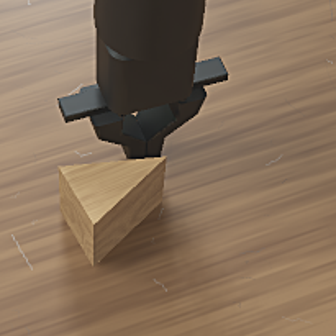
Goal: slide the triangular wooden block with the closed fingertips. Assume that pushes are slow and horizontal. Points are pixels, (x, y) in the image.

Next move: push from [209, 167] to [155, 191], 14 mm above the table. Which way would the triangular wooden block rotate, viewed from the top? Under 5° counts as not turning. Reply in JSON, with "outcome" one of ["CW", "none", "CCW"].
{"outcome": "none"}
